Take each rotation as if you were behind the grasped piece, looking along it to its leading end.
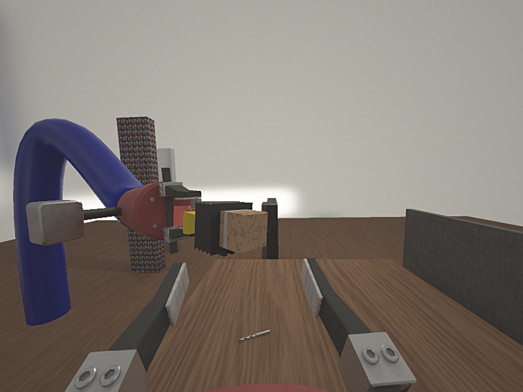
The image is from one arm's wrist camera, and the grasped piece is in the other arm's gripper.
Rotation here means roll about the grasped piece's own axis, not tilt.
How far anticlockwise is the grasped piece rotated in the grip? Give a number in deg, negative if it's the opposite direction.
5
